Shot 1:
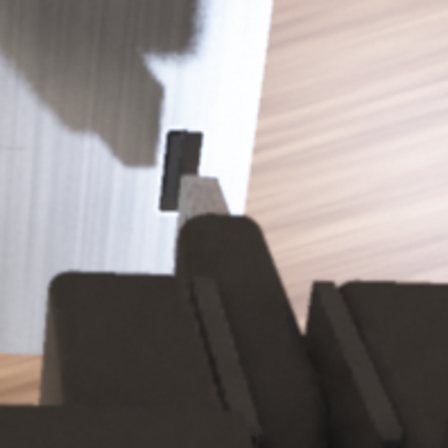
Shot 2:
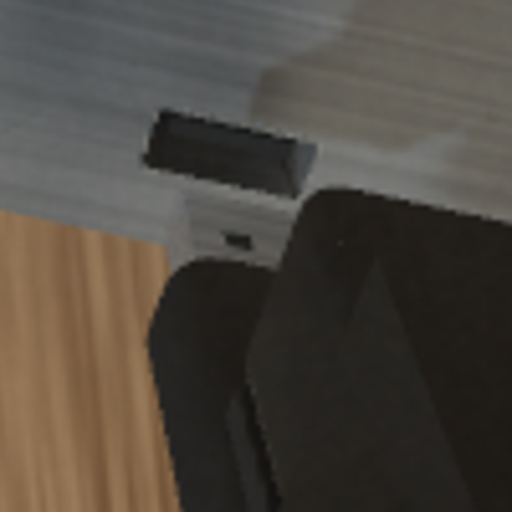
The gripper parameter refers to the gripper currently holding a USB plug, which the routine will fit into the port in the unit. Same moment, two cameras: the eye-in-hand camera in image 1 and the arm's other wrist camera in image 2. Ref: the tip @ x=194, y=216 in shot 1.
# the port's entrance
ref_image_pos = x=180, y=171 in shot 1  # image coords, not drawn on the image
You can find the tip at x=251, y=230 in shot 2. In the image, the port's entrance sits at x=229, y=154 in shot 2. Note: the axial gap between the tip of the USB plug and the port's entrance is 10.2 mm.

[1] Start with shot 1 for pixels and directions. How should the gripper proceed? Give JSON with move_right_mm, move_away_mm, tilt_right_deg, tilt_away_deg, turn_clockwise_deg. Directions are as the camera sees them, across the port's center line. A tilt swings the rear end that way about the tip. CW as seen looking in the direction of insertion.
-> {"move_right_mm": 0.0, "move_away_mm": -0.1, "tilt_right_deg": 0, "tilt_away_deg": 0, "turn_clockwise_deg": 0}
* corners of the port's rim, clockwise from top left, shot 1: x=166, y=128, x=205, y=129, x=195, y=213, x=157, y=211
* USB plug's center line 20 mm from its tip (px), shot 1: x=227, y=321
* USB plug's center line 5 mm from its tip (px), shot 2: x=263, y=270
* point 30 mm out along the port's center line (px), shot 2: x=305, y=406
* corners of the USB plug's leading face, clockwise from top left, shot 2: x=179, y=186, x=341, y=221, x=321, y=273, x=161, y=239
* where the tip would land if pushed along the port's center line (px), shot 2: x=228, y=154
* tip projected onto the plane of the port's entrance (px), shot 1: x=180, y=171
